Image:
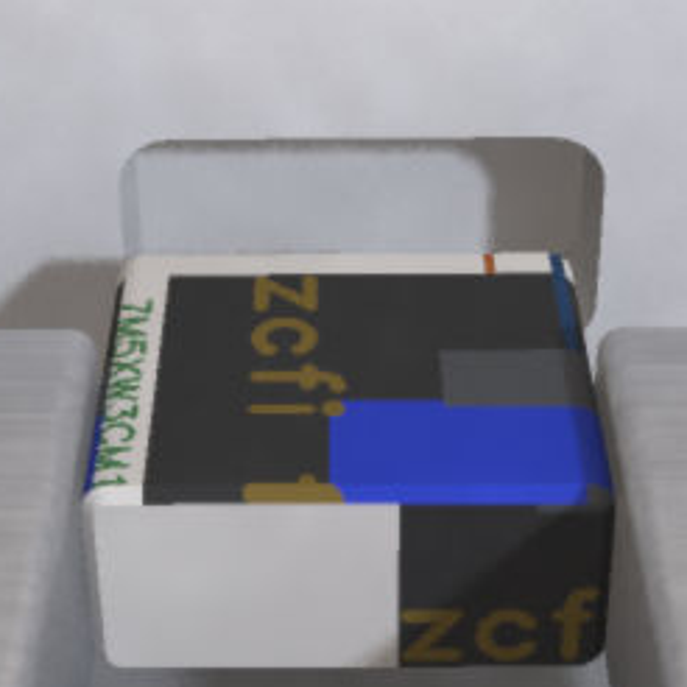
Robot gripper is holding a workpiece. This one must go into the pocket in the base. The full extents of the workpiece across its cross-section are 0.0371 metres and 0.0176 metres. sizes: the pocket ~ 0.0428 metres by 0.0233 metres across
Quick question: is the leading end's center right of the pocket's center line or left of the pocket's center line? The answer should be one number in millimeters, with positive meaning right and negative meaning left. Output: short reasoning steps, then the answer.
Leading end at (345, 332), pocket at (361, 246)
Gap along the axis ≈ 11.9 mm
Pushed straight in, it lands at (344, 246)
Its miss has a component of 16.6 px left
Scale that way ≈ 11.15 px/mm
Offset = 16.6 / 11.15 = 1.5 mm
Final answer: -1.5
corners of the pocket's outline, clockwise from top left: (115, 139), (608, 136), (593, 347), (131, 349)
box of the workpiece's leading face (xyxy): [130, 255, 560, 406]
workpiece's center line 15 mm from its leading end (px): (347, 458)
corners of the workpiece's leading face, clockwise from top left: (130, 258), (560, 255), (551, 404), (141, 406)
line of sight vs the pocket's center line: 37°
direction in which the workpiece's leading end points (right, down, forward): [0.01, -0.46, 0.89]
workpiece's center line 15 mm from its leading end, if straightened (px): (346, 459)
